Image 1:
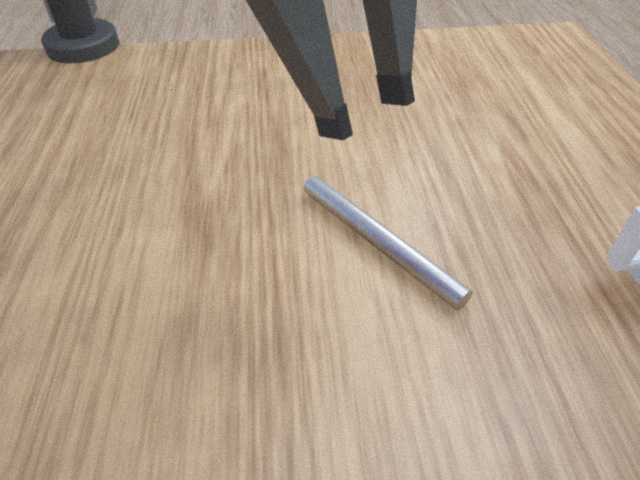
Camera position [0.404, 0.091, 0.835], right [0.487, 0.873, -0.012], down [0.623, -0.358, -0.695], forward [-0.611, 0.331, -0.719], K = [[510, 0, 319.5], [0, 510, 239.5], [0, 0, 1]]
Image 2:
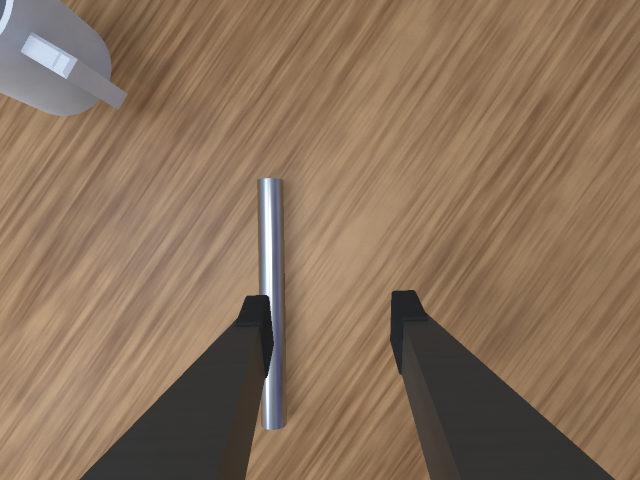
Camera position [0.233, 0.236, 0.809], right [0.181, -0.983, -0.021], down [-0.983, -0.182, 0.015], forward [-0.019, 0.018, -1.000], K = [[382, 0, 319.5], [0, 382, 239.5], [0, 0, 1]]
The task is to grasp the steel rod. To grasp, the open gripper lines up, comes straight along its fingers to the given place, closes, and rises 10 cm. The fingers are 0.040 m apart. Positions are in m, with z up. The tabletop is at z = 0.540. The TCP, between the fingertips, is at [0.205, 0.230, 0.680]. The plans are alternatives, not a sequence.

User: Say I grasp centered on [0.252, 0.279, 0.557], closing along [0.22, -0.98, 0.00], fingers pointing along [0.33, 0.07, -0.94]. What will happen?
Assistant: It slips out of the fingers as they lift.

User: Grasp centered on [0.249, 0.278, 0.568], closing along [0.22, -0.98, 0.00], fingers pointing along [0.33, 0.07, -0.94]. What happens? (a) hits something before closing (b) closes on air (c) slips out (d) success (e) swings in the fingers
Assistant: b

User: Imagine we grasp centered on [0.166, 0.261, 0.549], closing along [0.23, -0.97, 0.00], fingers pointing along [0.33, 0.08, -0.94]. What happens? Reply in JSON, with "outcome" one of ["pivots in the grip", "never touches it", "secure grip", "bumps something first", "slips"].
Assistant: {"outcome": "secure grip"}

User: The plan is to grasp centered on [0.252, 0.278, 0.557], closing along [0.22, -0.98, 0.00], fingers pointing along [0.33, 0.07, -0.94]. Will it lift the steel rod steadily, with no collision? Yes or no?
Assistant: No

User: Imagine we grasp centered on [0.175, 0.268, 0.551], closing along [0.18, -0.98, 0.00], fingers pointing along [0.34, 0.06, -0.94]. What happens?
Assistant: It's held firmly, and lifts cleanly.

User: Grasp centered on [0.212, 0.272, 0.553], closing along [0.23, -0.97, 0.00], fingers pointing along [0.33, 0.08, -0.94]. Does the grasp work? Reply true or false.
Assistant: true
